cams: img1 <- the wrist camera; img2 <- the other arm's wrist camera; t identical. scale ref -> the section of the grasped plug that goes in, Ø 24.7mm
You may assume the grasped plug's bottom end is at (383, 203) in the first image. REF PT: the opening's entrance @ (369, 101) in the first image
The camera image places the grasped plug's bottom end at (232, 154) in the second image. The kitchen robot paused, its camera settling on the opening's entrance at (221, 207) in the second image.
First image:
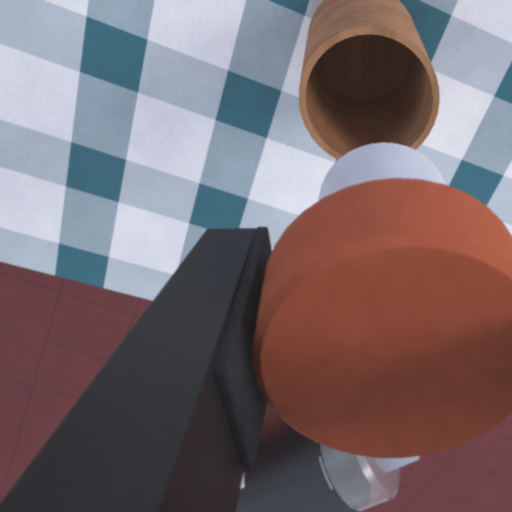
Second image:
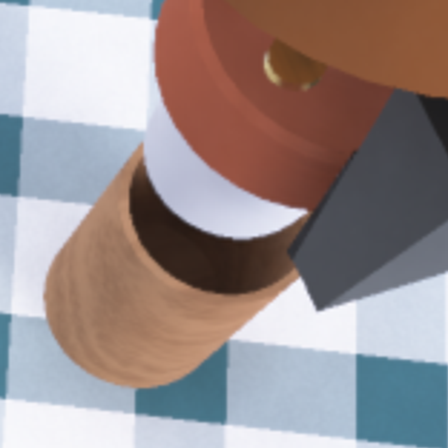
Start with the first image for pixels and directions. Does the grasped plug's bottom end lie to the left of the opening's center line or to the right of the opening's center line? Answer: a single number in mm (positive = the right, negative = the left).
0.1
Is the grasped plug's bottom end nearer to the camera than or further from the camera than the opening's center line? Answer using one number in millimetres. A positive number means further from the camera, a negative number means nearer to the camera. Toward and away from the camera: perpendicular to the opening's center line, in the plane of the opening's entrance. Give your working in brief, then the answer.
The first image: tip at (383, 203), opening at (369, 101)
The second image: tip at (232, 154), opening at (221, 207)
Let g be the gap along the axis, d the offset away from the first image's camera, and s the offset to the right in the first image
s ≈ 0.1 mm
In the first image it looks 16.5 mm out along the axis: 0.32 g + 0.95 d = 16.5
In the second image it looks 5.7 mm out along the axis: 0.46 g - 0.81 d - 0.37 s = 5.7
Solving: g = 27.0 mm, d = 8.3 mm
Answer: 8.3
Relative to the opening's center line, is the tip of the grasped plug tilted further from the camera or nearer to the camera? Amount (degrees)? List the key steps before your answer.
Tip at (383, 203)
30 mm back along its center line: (397, 312)
If it were straight, that would be at (397, 312)
The difference has a component of 0.0 px nearer to the camera
At about 6.07 px/mm, that's 0.0 / 6.07 = 0.0 mm
Its tail end leans asin(0.0 / 30) = 0° that way
Answer: 0°
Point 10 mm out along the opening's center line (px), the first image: (372, 120)
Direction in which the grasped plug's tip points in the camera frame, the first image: [-0.09, -0.60, 0.80]
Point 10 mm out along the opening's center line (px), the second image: (246, 180)
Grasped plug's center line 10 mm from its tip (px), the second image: (261, 122)
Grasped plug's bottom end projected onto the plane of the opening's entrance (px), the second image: (166, 229)
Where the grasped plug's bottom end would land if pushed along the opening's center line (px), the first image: (375, 141)
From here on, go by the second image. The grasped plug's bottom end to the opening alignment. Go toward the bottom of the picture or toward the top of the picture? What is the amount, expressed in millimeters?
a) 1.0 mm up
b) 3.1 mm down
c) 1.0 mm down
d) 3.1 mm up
d
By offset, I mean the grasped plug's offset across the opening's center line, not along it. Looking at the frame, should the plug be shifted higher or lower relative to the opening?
Higher
